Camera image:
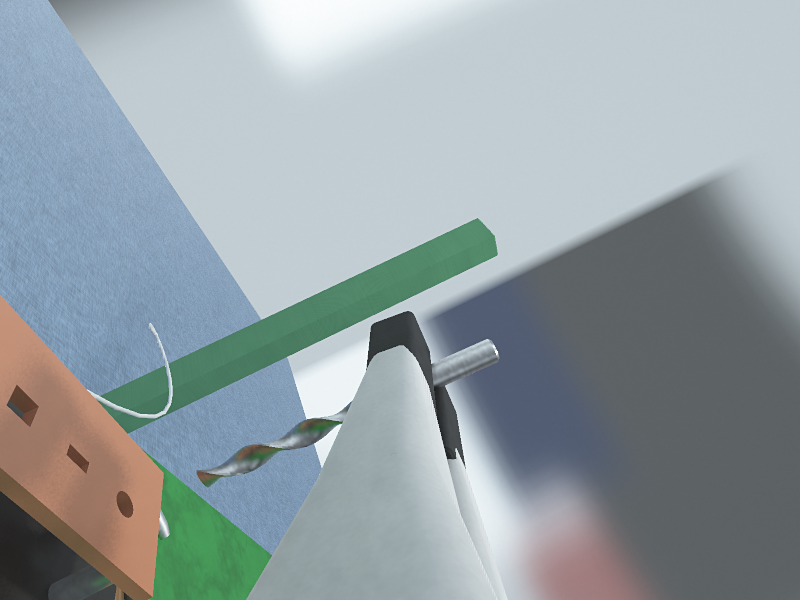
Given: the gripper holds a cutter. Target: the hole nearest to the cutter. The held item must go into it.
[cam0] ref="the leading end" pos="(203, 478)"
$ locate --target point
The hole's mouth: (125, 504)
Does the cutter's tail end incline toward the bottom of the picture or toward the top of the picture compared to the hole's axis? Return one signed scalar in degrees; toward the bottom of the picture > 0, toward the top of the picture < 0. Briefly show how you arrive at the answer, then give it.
Leading end at (203, 478)
50 mm back along its center line: (438, 374)
If it were straight, that would be at (432, 364)
The difference has a component of 11.1 px toward the bottom of the picture
At about 5.05 px/mm, that's 11.1 / 5.05 = 2.2 mm
Its tail end leans asin(2.2 / 50) = 3° that way, so its leading end points toward the top of the picture
Final answer: 3
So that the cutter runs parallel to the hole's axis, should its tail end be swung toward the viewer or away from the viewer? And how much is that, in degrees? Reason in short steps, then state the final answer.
If it were straight, the cutter would be seen about 70° from end-on
It's seen about 66° from end-on
Its tail end leans 70 - 66 = 4° toward the viewer, so its leading end points away from the viewer
Final answer: 4° away
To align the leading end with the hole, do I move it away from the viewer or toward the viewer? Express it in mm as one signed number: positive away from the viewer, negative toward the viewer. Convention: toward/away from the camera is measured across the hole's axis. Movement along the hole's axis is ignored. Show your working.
Leading end at (203, 478), hole at (125, 504)
Gap along the axis ≈ 15.3 mm
Pushed straight in, it lands at (128, 516)
Its miss has a component of 1.6 px toward the viewer
Scale that way ≈ 2.77 px/mm
Offset = 1.6 / 2.77 = 0.6 mm
Final answer: 0.6
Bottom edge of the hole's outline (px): (130, 517)
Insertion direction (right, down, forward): [-0.90, 0.43, -0.10]
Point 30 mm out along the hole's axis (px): (268, 433)
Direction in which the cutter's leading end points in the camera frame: [-0.92, 0.40, -0.03]
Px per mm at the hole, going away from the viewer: 2.7
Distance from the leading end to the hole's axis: 2.4 mm
